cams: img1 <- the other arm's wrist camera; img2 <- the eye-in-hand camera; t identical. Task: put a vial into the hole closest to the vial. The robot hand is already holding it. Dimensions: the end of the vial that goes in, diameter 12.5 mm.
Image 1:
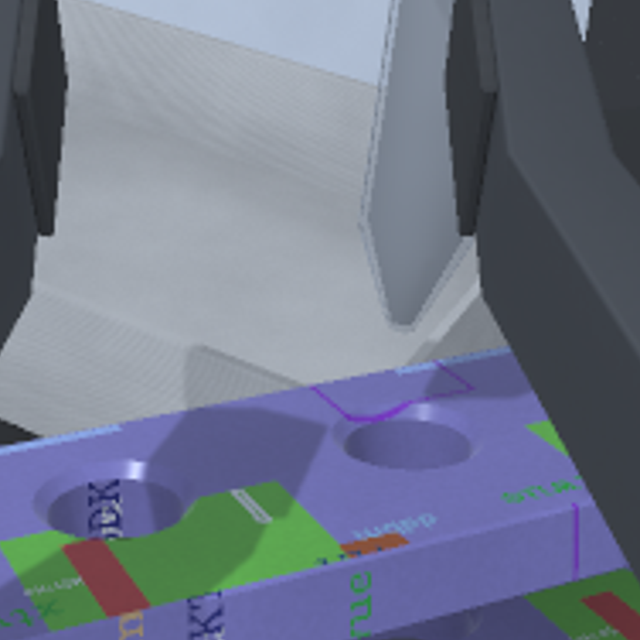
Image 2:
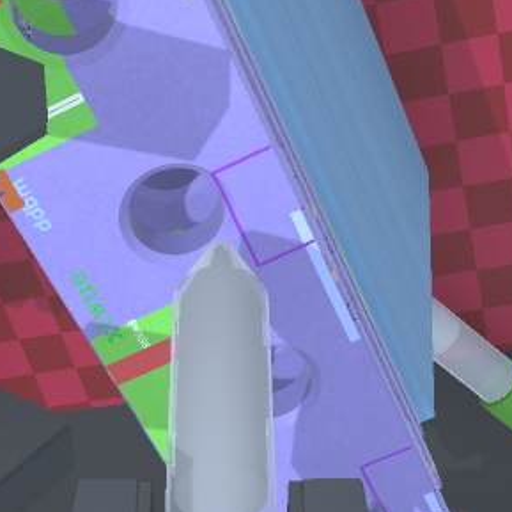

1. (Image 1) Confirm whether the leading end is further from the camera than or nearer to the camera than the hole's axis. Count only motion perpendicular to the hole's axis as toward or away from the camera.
further
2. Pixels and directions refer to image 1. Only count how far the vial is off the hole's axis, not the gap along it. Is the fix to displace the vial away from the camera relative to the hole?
No
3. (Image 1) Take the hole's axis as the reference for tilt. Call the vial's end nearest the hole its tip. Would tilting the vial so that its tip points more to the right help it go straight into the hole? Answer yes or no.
yes
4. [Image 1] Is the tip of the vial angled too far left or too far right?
Too far left
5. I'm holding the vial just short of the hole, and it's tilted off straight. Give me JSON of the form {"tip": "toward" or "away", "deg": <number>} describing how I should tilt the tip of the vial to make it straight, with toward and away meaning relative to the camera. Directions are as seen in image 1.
{"tip": "toward", "deg": 5}
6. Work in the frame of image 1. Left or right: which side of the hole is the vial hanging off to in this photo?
left
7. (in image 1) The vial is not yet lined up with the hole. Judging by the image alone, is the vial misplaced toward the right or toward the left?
Toward the left
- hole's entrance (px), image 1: (408, 434)
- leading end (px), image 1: (400, 326)
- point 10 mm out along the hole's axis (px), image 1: (407, 345)
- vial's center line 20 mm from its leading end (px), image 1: (427, 156)
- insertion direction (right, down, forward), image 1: [0.02, 0.99, 0.14]
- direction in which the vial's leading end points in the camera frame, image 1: [-0.12, 0.96, 0.24]
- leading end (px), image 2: (220, 249)
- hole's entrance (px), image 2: (177, 216)
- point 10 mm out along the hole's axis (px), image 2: (183, 253)
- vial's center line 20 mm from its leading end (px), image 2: (220, 348)
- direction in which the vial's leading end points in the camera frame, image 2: [0.01, -0.73, 0.68]
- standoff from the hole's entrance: 10.2 mm
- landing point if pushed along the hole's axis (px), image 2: (212, 213)
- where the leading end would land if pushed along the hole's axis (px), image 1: (400, 414)
